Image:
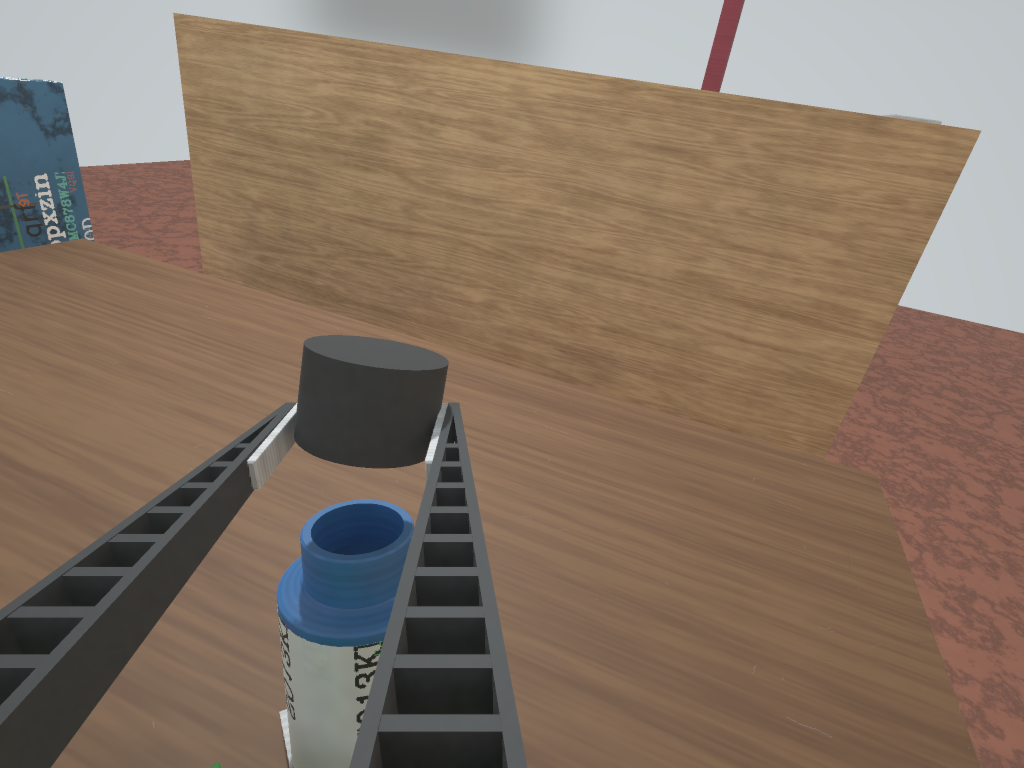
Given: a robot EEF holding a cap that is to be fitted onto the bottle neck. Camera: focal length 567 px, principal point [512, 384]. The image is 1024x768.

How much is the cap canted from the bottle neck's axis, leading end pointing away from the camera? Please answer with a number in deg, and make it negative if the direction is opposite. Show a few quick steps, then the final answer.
If it were straight, the cap would be seen about 65° from end-on
It's seen about 69° from end-on
Its rear end leans 69 - 65 = 4° away from the camera, so its leading end points towards the camera
Final answer: -4

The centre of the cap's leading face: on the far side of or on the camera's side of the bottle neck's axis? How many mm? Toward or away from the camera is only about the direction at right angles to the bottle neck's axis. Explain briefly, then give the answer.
Leading end at [366, 441], bottle neck at [358, 527]
Gap along the axis ≈ 30.6 mm
Pushed straight on, it lands at [368, 528]
Its miss has a component of 1.9 px towards the camera
Scale that way ≈ 1.76 px/mm
Offset = 1.9 / 1.76 = 1.1 mm
Final answer: 1.1 mm to the camera's side

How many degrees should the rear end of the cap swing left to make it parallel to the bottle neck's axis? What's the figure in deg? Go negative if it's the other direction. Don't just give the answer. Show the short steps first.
Leading end at [366, 441]
20 mm back along its center line: [375, 377]
If it were straight, that would be at [364, 378]
The difference has a component of 10.5 px right
At about 3.52 px/mm, that's 10.5 / 3.52 = 3.0 mm
Its rear end leans asin(3.0 / 20) = 9° that way, so its leading end points left
Final answer: 9
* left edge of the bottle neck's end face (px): [302, 532]
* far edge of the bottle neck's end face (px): [357, 499]
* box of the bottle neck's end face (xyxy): [302, 499, 411, 560]
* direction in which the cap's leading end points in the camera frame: [-0.18, 0.96, 0.22]
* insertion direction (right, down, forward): [-0.06, 0.94, 0.33]
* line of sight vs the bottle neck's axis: 57°
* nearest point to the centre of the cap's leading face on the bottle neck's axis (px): [355, 440]
